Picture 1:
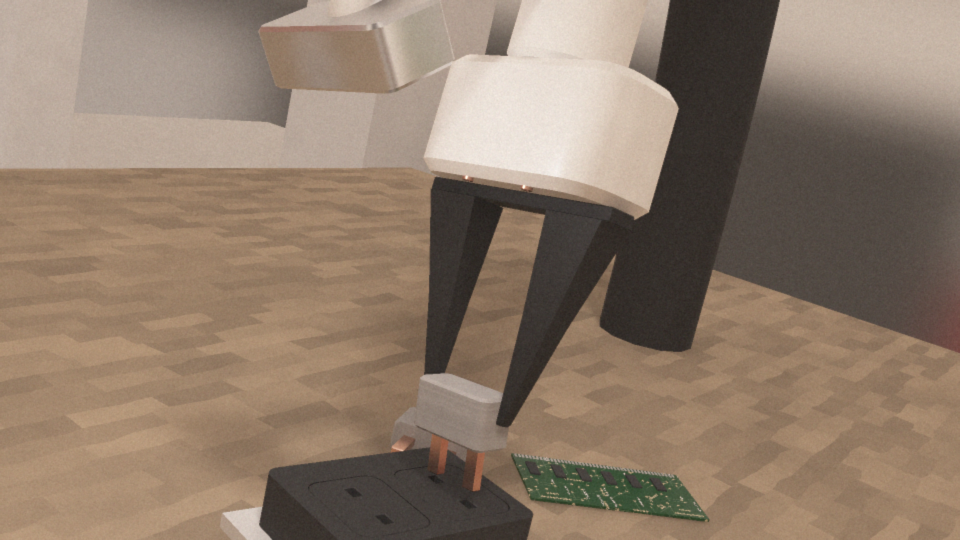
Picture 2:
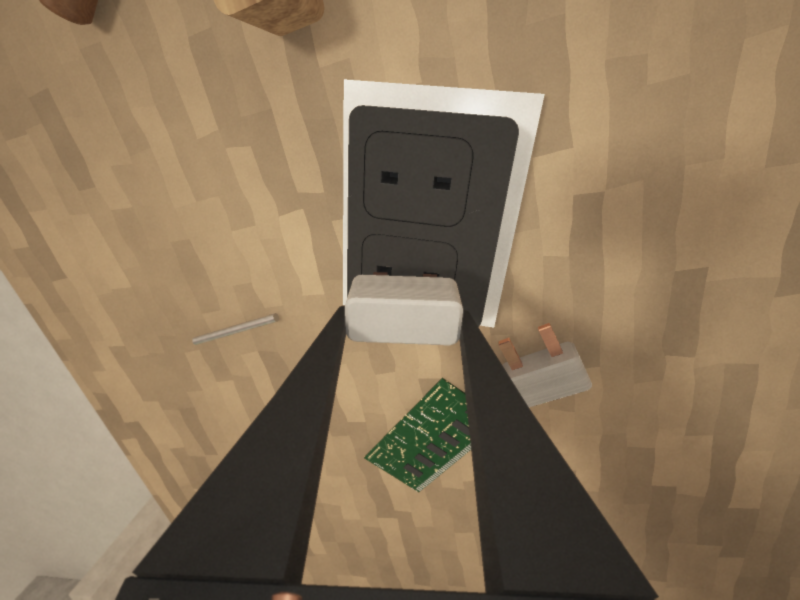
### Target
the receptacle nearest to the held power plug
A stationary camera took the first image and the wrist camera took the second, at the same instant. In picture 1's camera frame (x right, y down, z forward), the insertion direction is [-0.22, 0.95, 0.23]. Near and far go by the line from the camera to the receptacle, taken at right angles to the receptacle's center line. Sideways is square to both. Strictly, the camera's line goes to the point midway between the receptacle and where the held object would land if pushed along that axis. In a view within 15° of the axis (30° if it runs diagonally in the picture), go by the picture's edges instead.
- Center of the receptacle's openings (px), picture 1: (451, 490)
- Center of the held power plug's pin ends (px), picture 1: (452, 480)
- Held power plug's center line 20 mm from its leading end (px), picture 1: (459, 434)
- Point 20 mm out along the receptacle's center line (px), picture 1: (461, 447)
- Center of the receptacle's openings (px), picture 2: (407, 274)
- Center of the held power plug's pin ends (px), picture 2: (405, 276)
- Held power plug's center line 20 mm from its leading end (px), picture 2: (404, 297)
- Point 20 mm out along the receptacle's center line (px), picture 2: (399, 292)
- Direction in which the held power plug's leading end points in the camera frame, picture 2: [0.03, -0.47, 0.88]
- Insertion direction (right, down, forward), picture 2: [0.18, -0.43, 0.88]
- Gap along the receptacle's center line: 4.9 mm
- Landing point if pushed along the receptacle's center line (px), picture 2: (406, 272)
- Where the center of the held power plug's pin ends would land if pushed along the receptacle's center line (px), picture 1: (450, 491)
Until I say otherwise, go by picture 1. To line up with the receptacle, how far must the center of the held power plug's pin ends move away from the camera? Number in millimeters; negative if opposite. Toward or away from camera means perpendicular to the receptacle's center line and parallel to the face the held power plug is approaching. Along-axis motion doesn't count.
0.8
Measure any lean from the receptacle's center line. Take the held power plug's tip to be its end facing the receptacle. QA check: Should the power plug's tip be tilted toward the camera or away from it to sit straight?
The tip should be tilted 7° away from the camera.
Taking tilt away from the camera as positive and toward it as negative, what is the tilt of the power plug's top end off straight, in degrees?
+7°
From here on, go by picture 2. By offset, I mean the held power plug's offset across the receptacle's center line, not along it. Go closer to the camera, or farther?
Farther.
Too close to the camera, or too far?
Too close.
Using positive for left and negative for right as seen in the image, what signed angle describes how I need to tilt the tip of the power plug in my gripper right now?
-9°
